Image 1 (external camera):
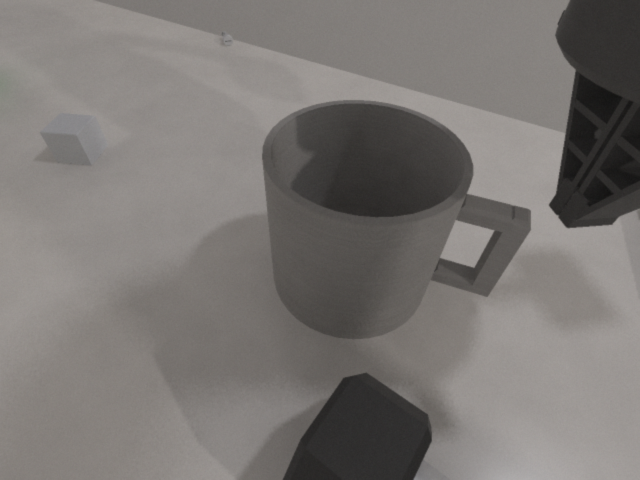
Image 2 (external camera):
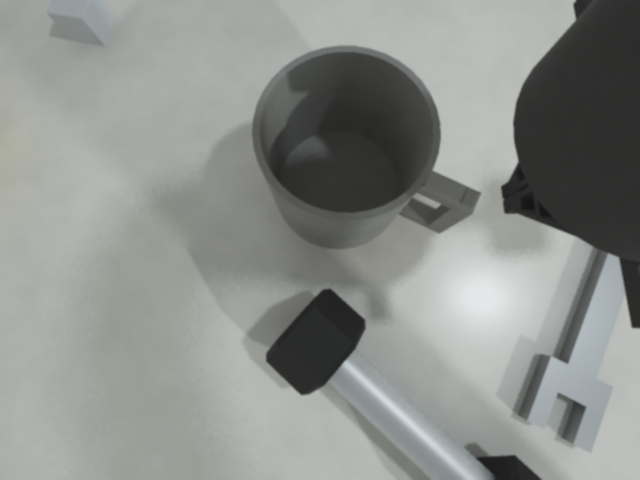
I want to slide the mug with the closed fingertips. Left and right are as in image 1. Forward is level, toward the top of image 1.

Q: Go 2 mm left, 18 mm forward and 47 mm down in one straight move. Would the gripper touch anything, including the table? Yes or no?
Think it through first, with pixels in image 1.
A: Path of the gripper's tip: (579, 215) to (512, 254)
Height above the table: 66 mm to 19 mm
Nothing is in the way.
Answer: No
